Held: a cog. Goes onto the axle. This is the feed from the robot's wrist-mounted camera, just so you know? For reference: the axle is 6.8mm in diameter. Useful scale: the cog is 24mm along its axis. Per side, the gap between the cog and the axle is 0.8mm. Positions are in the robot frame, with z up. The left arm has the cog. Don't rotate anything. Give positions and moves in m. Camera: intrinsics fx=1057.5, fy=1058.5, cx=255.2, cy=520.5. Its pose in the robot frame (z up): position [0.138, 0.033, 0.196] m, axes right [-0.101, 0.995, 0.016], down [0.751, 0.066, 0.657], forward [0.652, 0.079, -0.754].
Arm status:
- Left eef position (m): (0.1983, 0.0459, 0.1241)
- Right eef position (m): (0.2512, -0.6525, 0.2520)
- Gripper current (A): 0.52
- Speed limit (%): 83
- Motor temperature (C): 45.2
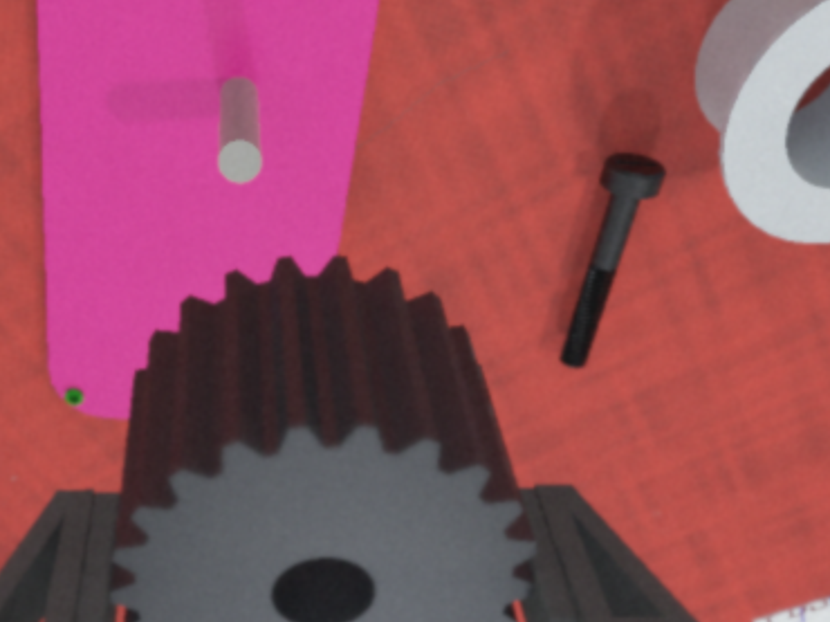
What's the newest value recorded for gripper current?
0.52 A
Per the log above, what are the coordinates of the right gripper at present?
(0.2512, -0.6525, 0.2520)
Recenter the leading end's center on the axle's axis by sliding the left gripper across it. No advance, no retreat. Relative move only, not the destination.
(0.0084, -0.0053, 0.0000)
